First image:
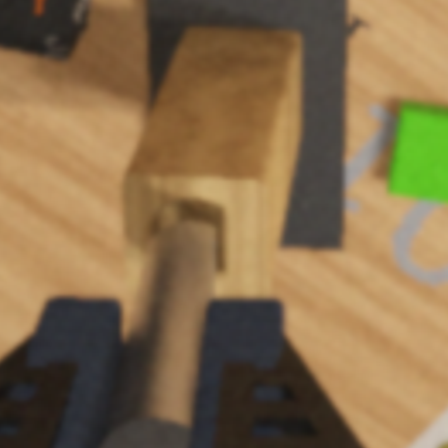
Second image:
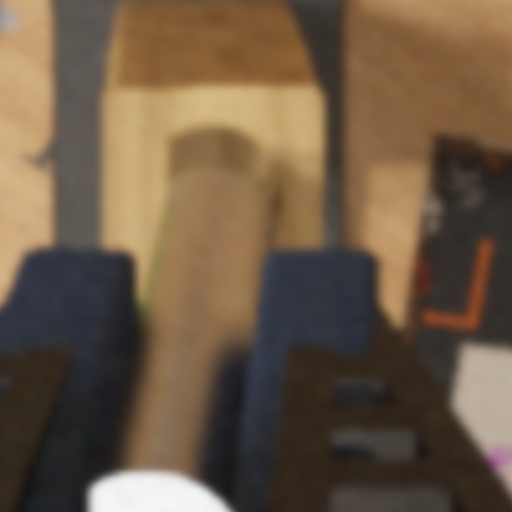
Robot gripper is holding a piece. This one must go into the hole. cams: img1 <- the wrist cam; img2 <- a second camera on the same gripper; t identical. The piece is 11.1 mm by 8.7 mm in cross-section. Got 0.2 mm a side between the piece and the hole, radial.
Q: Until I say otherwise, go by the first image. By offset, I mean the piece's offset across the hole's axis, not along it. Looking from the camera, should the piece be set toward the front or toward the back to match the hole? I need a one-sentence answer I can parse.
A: It should be set toward the back.
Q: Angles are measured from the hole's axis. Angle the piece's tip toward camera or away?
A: toward
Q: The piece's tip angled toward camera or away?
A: away
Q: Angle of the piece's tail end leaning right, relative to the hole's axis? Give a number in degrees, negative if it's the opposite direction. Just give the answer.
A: 3
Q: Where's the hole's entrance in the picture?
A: x=195, y=240
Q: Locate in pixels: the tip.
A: x=189, y=263
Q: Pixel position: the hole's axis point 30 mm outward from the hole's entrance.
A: x=150, y=389
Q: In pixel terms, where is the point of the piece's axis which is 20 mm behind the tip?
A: x=177, y=339
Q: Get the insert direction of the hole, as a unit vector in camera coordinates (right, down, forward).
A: [0.09, -0.38, 0.92]
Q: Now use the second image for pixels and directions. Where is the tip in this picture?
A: x=209, y=231
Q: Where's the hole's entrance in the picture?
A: x=213, y=194
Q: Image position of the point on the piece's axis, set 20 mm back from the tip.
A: x=187, y=349
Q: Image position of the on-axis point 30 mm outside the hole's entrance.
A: x=223, y=301
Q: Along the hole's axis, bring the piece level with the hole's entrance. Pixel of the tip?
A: x=207, y=208
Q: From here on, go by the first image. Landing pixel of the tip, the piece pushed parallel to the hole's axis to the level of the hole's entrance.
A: x=199, y=232
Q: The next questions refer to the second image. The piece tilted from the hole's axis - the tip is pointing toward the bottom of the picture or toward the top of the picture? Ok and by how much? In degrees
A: up, 9 degrees
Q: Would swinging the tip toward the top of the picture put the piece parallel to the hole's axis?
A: no
